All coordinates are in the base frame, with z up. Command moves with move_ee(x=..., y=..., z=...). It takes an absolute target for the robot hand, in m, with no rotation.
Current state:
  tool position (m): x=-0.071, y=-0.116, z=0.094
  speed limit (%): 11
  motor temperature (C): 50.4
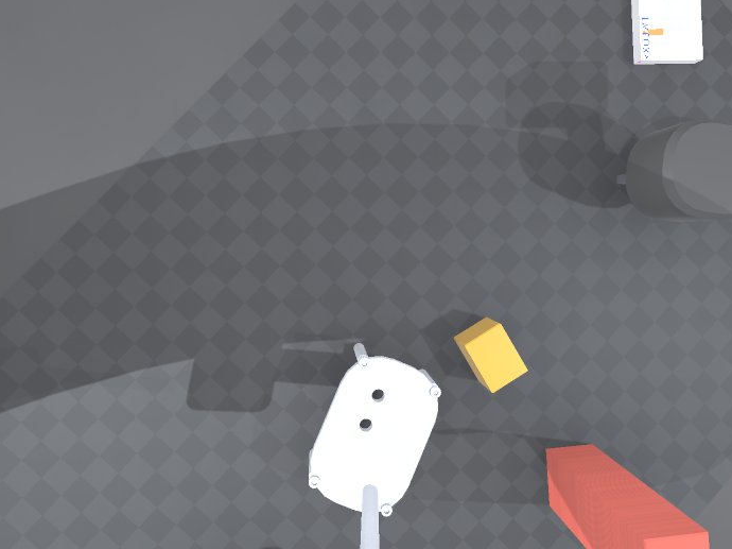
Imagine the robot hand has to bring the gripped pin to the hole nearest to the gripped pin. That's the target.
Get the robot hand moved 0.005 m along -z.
move_ee(x=-0.071, y=-0.116, z=0.089)
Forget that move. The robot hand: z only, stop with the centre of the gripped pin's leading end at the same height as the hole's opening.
move_ee(x=-0.071, y=-0.116, z=0.054)
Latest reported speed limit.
11%
